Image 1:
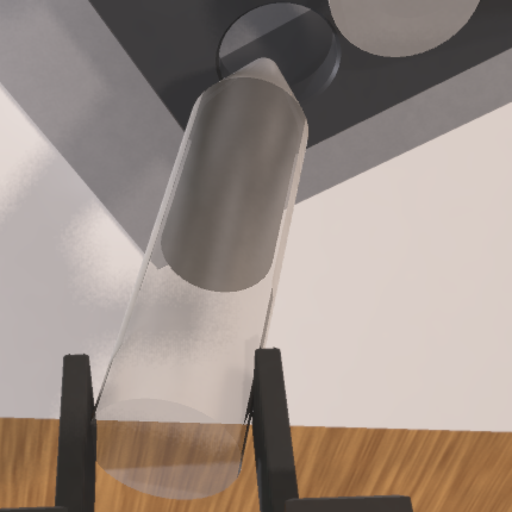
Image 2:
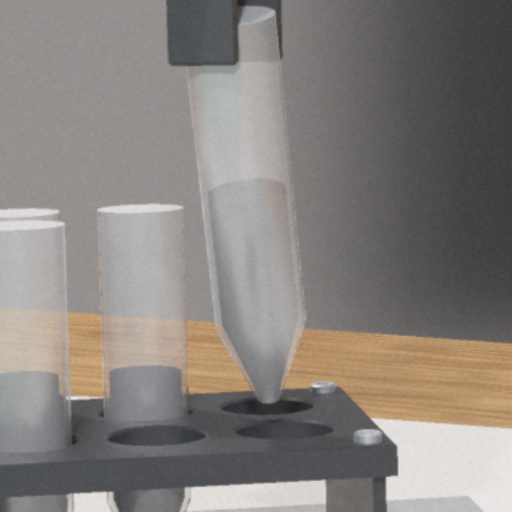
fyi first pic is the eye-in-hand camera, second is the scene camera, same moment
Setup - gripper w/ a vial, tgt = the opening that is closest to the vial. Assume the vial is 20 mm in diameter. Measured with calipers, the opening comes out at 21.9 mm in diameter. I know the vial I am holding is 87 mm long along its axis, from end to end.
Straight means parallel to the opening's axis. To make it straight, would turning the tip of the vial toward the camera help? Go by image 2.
Yes

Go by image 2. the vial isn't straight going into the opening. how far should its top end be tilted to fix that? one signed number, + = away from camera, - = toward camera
+12°

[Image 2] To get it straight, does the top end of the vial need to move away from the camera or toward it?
Away

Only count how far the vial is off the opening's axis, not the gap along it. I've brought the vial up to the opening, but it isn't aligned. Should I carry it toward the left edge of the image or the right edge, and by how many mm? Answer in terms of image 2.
The right edge, 3.4 mm

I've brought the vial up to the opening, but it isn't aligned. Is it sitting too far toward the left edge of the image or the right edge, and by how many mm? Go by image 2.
The left edge, 3.4 mm

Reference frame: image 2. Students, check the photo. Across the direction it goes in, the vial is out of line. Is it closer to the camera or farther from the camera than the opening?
Closer

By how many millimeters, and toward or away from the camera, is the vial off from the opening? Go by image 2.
2.1 mm toward the camera.

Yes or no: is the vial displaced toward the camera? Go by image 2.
Yes

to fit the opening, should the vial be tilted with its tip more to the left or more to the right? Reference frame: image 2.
left

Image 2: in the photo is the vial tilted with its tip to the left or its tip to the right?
right

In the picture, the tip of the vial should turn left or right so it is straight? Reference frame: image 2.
left
